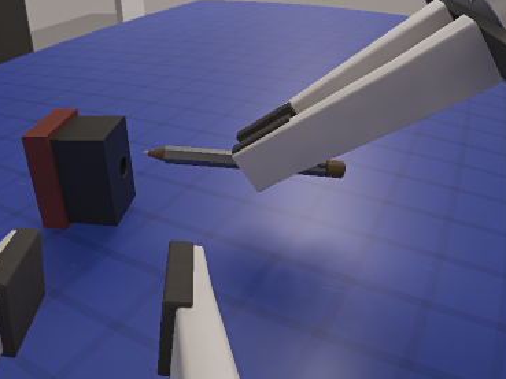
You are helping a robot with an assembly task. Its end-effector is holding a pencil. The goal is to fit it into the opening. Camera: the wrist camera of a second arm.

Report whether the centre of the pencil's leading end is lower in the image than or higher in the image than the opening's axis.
higher
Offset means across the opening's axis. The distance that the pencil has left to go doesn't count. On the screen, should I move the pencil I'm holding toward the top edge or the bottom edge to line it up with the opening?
bottom
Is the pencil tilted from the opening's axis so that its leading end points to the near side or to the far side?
near side
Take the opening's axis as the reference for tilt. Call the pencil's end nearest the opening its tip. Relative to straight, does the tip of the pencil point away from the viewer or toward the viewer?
toward
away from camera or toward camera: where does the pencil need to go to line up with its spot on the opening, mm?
away from camera, 6 mm
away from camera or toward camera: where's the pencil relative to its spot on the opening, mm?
toward camera, 6 mm
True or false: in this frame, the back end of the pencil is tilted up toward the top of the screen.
False
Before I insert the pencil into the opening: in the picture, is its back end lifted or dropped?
Dropped
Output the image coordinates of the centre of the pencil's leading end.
(142, 152)
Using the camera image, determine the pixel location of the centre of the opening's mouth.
(123, 166)
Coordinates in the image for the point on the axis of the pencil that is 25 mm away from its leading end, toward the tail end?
(195, 156)
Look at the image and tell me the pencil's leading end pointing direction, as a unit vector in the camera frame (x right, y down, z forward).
[-0.99, -0.09, 0.15]
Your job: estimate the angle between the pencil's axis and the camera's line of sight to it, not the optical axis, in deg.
81
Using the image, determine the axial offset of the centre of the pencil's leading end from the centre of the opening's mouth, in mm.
11
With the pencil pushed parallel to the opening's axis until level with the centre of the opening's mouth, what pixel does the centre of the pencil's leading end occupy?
(120, 152)
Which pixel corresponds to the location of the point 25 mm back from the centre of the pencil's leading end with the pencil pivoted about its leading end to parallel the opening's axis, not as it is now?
(195, 154)
